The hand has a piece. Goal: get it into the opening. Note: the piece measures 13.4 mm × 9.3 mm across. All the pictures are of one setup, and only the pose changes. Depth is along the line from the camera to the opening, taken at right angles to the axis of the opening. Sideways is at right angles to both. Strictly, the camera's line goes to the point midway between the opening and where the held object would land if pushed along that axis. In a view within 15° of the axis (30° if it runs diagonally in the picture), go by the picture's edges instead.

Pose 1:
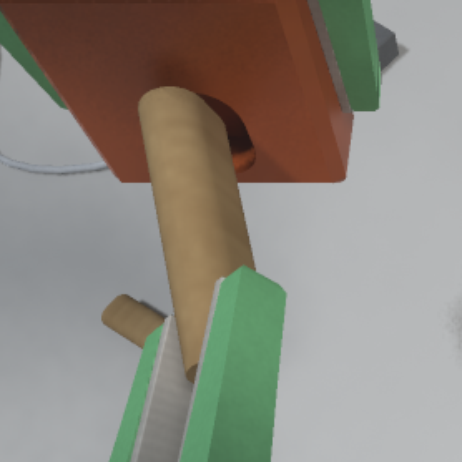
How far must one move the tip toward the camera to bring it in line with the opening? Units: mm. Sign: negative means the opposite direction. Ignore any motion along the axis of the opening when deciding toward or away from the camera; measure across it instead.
-2.8
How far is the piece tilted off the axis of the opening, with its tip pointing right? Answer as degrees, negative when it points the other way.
-18
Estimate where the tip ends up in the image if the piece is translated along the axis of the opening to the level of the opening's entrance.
(186, 110)
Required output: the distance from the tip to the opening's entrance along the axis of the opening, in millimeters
2.1 mm

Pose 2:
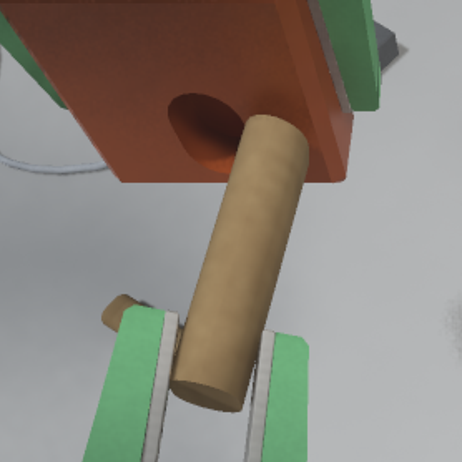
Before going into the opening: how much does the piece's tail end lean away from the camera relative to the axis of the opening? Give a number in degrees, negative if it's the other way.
12
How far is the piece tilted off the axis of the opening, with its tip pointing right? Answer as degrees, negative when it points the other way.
4
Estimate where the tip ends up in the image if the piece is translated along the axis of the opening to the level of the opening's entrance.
(279, 138)
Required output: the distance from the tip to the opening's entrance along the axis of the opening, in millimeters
1.5 mm

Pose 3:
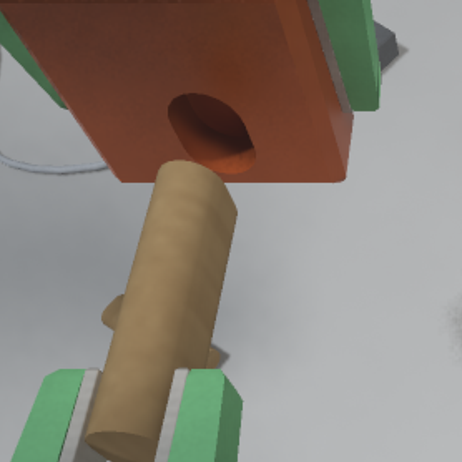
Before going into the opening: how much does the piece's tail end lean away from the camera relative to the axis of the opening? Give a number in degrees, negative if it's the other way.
0
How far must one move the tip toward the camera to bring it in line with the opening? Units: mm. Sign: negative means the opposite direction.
0.0
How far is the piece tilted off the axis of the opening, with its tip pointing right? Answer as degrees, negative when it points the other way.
0
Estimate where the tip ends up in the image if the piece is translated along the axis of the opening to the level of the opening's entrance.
(213, 136)
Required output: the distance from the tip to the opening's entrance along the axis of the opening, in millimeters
12.0 mm

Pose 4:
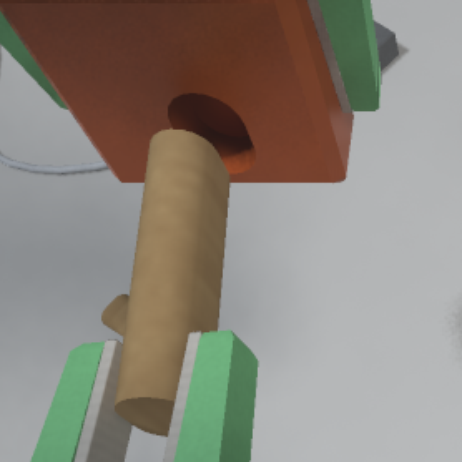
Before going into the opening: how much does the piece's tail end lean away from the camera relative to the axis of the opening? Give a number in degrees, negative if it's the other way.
1
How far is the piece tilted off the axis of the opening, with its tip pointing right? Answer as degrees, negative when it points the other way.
-6
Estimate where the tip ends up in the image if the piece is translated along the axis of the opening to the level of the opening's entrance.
(199, 132)
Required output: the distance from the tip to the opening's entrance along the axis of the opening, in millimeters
6.4 mm

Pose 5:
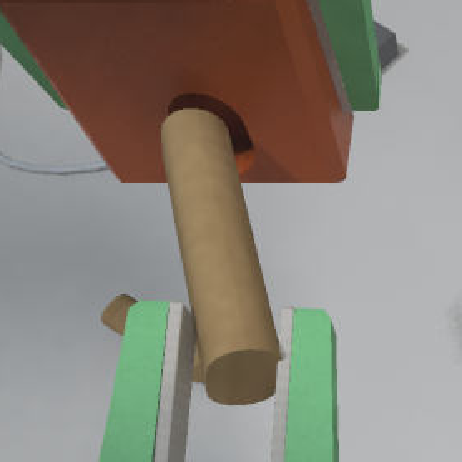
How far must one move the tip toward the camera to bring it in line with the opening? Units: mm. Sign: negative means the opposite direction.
-0.5
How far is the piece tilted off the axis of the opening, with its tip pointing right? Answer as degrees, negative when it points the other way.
-17
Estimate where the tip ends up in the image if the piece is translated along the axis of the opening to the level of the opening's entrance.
(200, 128)
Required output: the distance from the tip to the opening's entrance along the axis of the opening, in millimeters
3.7 mm

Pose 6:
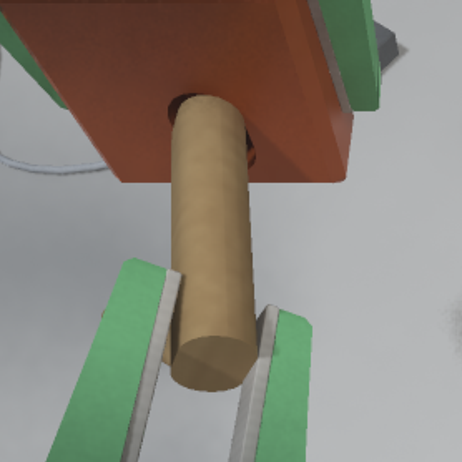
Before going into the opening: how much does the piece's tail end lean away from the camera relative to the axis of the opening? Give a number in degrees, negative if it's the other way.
-6
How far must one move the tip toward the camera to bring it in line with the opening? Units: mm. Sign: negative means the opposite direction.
-1.6
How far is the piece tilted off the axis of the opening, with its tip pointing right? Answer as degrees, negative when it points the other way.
-9
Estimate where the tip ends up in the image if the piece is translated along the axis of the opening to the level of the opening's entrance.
(209, 126)
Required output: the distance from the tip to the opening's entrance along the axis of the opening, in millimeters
1.3 mm

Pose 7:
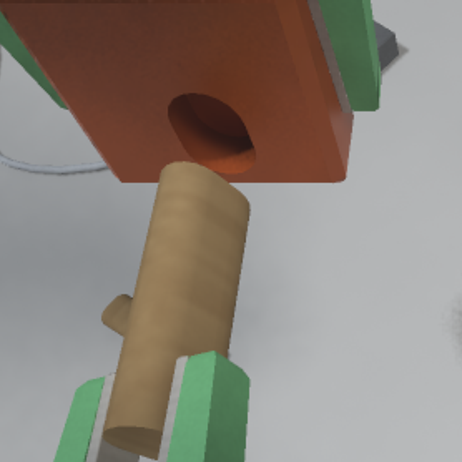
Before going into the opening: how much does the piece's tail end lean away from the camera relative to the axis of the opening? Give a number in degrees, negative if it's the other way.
0
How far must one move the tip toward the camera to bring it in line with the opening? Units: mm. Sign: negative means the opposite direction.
1.7
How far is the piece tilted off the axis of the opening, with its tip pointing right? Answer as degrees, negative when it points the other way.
-2
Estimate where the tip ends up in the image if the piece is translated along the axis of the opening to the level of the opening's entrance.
(217, 146)
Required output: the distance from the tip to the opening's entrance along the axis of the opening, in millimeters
9.8 mm

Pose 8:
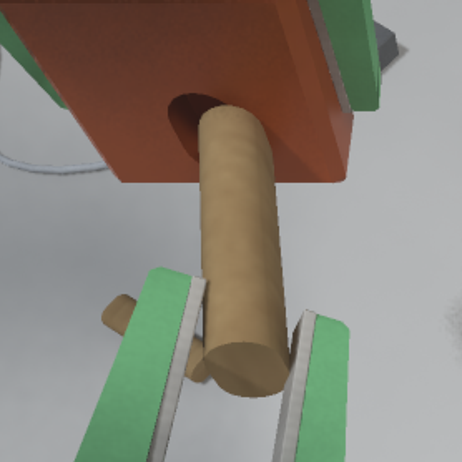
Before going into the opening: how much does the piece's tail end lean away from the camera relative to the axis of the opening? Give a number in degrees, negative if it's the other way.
-7
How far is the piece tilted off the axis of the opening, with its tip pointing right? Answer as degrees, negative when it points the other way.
-10
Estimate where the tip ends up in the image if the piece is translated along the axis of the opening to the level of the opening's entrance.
(238, 136)
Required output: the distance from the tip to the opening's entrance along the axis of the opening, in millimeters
1.5 mm
